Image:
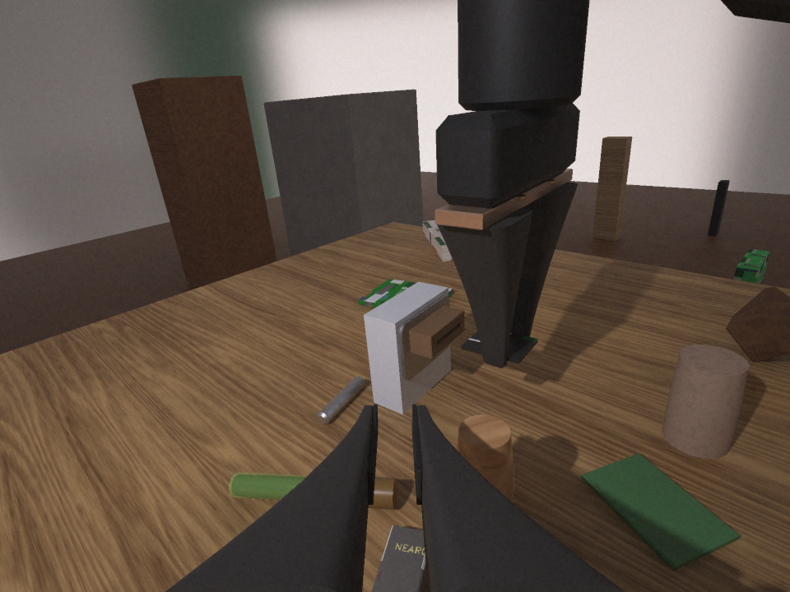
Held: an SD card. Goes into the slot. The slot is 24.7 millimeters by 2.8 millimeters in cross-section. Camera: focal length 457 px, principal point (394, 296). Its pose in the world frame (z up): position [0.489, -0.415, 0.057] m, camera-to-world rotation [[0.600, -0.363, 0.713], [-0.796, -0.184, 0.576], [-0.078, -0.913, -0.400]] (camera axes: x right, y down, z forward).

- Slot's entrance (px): (449, 333)
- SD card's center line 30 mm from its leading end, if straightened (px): (525, 351)

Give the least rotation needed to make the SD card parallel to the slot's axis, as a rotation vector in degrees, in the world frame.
[2, 0, 0]
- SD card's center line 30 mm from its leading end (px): (525, 349)
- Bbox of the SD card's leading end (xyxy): [460, 326, 482, 349]
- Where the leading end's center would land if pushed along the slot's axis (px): (454, 333)

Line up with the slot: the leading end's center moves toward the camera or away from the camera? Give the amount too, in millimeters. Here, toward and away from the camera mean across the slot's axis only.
Toward, 6.6 mm

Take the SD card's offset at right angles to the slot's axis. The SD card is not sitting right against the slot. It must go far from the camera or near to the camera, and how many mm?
Near to the camera, by 6.6 mm.

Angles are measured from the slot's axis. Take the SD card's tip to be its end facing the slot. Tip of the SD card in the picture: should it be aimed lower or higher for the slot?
higher

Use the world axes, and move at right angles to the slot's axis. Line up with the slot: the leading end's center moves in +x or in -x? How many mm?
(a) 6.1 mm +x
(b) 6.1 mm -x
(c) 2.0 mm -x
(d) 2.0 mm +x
b
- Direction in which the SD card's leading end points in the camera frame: [-0.79, -0.16, 0.59]

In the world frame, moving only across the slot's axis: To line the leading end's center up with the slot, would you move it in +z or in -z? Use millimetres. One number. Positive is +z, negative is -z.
+2.6

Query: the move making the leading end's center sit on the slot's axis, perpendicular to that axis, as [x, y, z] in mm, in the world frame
[-6.1, 0.0, 2.6]
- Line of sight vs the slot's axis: 63°
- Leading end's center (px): (471, 337)
